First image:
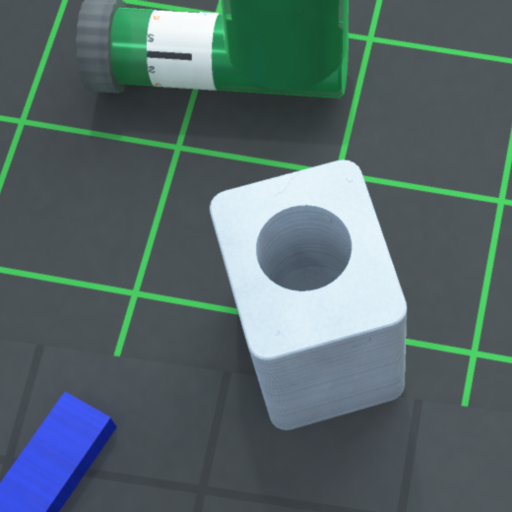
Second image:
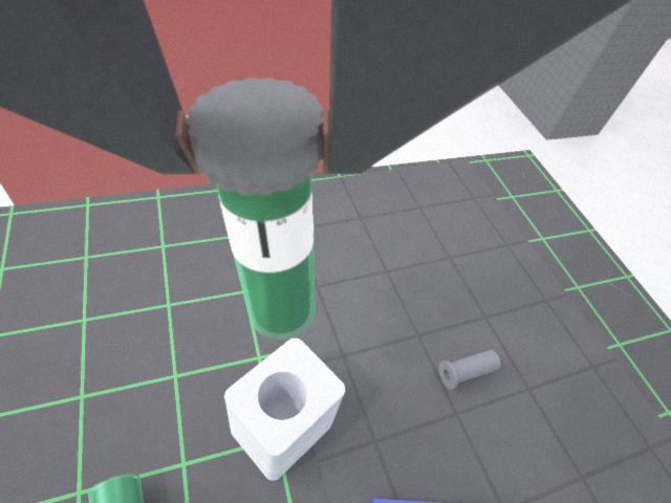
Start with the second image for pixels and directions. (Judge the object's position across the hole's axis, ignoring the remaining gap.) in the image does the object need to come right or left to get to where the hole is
right
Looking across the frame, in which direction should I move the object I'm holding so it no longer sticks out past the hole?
To the right.
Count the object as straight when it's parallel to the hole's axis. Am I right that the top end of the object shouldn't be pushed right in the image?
No
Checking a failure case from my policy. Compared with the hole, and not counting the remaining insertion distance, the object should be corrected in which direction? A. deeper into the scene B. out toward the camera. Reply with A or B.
B
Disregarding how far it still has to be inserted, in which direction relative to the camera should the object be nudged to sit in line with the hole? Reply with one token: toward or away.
toward
